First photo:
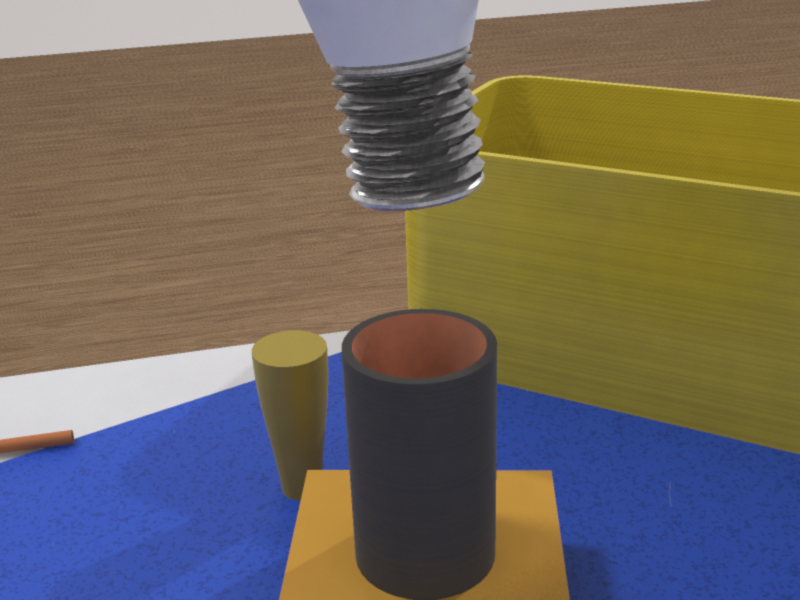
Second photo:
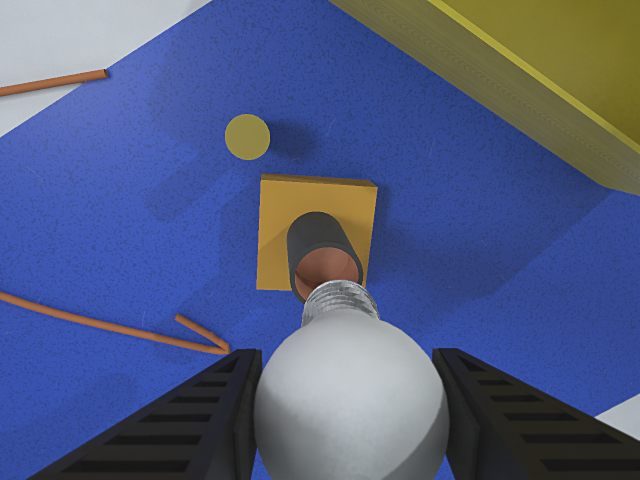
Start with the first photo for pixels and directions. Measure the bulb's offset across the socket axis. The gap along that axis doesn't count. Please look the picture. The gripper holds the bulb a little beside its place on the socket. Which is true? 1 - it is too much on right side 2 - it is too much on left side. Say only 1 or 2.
1
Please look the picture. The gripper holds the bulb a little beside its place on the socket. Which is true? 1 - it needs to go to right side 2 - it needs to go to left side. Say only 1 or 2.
2
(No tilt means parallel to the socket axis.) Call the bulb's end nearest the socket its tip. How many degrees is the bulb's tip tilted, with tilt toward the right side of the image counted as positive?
6°
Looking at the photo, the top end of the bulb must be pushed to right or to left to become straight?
right
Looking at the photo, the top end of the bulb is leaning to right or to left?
left
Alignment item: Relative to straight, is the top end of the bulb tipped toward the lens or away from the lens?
The top end is tipped 3° away from the lens.
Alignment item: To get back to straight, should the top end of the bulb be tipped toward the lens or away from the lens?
The top end should be tipped 3° toward the lens.
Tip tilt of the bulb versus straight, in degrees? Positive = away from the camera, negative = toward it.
-3°
